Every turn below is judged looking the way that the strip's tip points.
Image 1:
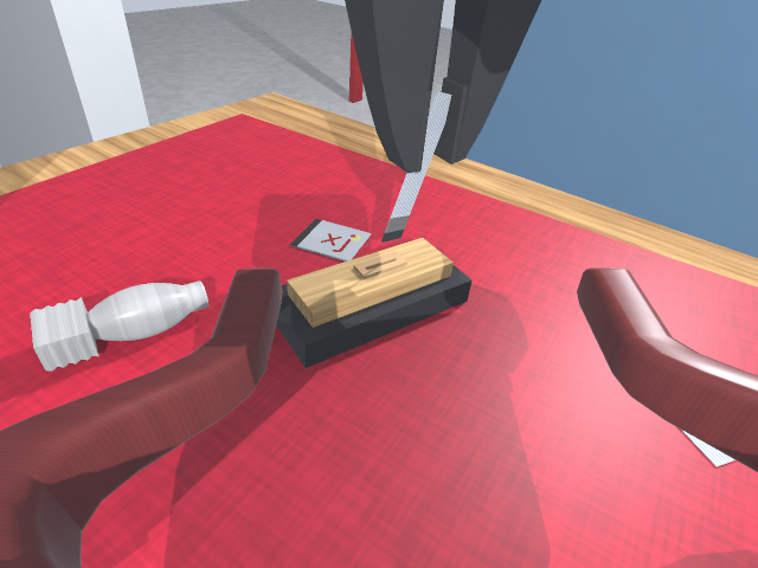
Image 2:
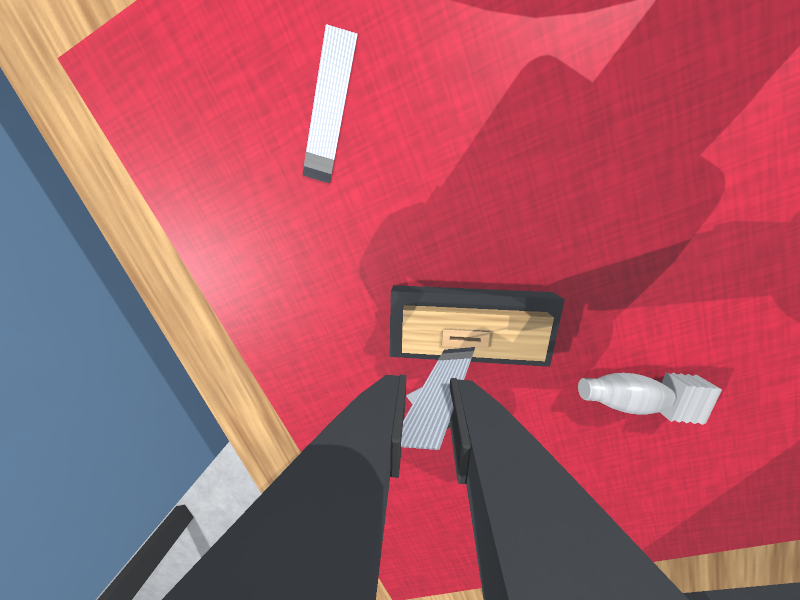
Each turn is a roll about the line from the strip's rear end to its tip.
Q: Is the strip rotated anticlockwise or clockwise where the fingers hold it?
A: Anticlockwise

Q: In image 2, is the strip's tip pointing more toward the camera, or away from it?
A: Away
